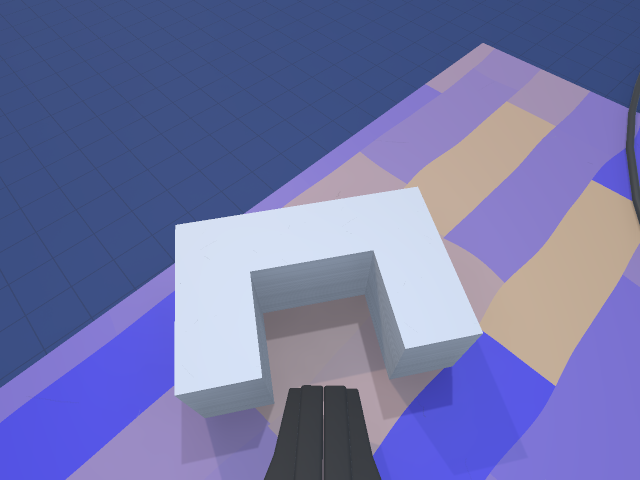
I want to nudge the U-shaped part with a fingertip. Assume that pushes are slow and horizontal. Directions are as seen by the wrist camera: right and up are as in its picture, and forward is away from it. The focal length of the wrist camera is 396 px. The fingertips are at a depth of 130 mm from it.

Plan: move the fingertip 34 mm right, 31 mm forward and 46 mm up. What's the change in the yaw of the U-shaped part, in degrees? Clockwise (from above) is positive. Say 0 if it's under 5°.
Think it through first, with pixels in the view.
The push goes from [323, 400] to [406, 255].
In the view, it goes mostly up.
The center of mass is at [314, 286]. Projected to the push's height, it's at [314, 291].
The push's line passes right of the center of mass.
Pushing up, right of the center of mass, turns it counterclockwise.
Answer: -27
